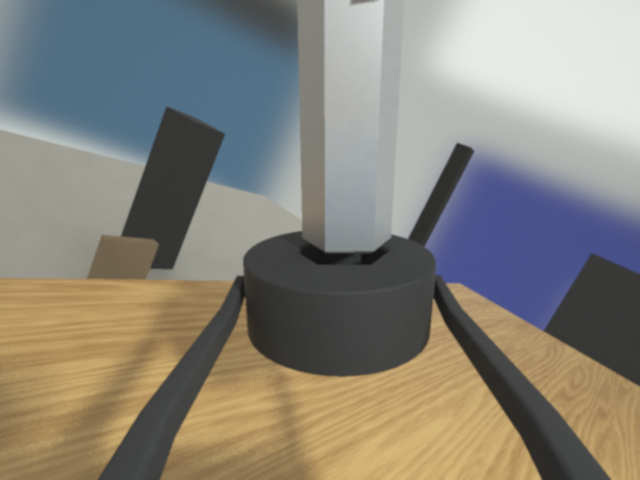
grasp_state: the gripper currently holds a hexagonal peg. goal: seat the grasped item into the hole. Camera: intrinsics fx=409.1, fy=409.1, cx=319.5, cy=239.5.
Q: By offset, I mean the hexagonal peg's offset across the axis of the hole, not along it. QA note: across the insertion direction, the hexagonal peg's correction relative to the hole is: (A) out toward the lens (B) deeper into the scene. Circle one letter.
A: A

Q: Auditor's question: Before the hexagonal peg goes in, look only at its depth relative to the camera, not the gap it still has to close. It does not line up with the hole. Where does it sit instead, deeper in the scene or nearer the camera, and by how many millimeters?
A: Deeper in the scene, 4.3 mm

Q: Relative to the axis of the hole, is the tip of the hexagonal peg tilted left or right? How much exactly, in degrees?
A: 0.1 deg left

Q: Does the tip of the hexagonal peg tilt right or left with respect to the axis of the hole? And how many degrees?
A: 0.1 deg left

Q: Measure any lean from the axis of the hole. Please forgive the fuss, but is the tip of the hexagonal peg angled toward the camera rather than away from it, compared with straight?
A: No

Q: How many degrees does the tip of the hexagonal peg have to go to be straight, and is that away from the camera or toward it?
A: 2.1°, toward the camera
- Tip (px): [346, 240]
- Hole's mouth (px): [342, 250]
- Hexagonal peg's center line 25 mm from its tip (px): [347, 187]
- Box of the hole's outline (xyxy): [298, 238, 386, 264]
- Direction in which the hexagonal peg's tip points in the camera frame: [0.01, 0.94, 0.33]
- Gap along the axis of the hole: 3.5 mm
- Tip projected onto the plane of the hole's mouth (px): [346, 247]
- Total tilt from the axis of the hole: 2.1 deg
